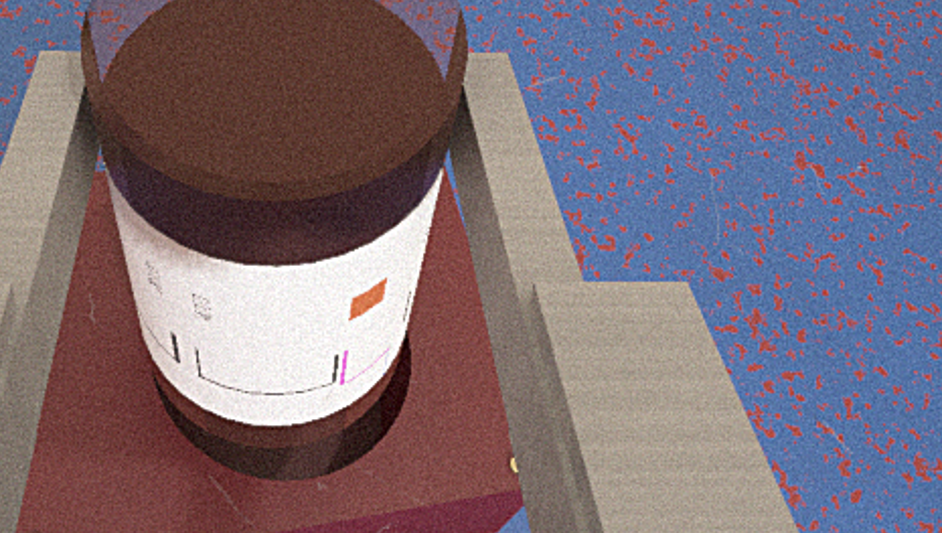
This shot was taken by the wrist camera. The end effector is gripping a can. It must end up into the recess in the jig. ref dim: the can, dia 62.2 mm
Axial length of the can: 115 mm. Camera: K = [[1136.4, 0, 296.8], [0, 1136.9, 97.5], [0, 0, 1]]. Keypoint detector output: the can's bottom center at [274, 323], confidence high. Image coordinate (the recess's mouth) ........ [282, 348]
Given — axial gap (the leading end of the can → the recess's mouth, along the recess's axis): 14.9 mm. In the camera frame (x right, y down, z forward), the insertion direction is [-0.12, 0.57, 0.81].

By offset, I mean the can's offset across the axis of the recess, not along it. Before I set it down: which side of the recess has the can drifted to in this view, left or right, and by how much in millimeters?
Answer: Left, 3.6 millimeters

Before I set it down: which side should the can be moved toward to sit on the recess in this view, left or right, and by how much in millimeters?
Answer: Right, 3.6 millimeters

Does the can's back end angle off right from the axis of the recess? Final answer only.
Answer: No

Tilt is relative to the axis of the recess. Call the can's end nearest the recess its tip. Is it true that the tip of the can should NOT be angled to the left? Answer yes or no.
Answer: no

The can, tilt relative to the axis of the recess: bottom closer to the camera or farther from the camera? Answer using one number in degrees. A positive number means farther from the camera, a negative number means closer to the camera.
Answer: 1.5
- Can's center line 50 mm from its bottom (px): [274, 222]
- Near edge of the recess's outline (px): [249, 475]
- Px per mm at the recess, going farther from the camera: 3.7
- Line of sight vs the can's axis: 24.0°
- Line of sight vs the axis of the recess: 23.6°
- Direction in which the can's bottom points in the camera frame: [-0.02, 0.58, 0.82]
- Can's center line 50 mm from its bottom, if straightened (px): [299, 222]
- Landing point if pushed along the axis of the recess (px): [267, 347]
